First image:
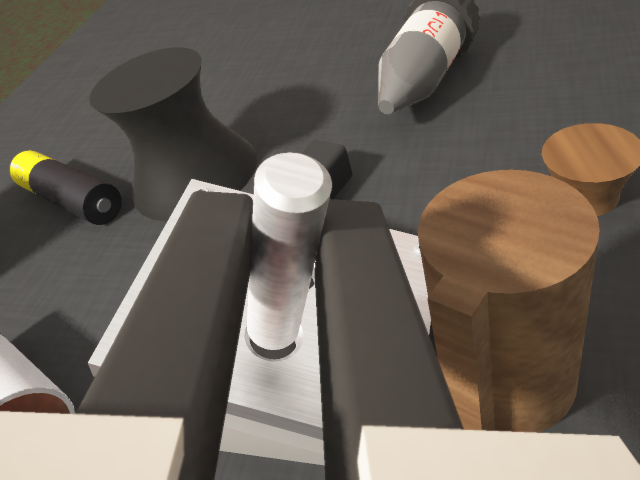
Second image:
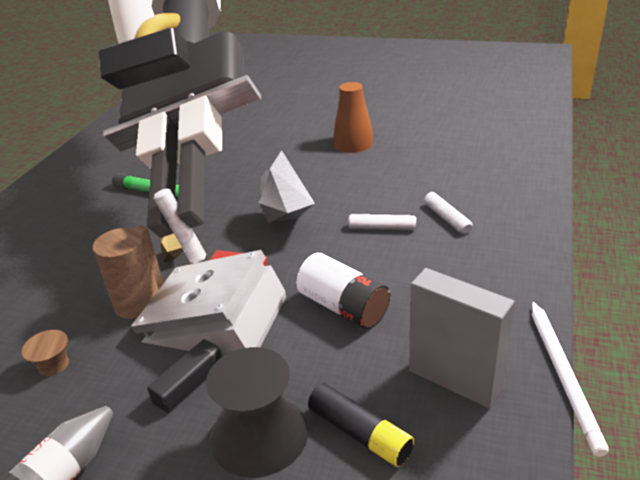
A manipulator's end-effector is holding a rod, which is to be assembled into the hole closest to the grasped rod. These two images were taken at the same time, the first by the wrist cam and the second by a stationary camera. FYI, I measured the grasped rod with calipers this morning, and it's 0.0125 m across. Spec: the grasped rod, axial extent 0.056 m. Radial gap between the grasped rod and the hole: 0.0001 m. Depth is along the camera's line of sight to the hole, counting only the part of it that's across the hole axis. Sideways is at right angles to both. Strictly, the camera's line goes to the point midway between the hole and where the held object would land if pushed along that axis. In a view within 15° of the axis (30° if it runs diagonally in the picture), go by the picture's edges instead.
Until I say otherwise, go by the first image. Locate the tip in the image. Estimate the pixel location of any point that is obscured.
(272,328)
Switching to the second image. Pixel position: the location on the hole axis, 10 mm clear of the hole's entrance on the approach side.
(197,265)
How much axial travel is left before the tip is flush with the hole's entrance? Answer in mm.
11.5 mm
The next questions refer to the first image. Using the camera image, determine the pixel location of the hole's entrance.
(274,334)
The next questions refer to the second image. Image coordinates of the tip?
(199,259)
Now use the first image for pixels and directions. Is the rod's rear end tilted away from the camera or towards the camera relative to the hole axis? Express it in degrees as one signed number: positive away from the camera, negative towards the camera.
-6
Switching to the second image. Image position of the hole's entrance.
(204,276)
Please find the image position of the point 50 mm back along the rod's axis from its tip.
(165,200)
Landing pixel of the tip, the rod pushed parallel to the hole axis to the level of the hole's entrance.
(206,272)
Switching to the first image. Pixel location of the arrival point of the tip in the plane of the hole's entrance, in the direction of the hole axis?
(270,351)
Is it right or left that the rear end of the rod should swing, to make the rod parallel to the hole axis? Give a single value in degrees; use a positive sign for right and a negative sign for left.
-1
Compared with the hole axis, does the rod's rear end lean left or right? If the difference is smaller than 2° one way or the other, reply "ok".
ok
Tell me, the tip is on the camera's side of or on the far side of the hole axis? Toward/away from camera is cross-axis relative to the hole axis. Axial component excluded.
Camera's side
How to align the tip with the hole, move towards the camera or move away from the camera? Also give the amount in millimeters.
Away, 5.0 mm
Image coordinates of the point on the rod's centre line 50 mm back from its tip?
(291,199)
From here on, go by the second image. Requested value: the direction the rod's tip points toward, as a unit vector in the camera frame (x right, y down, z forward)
[0.40, 0.84, 0.36]
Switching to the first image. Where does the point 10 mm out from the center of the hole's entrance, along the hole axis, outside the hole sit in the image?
(276,314)
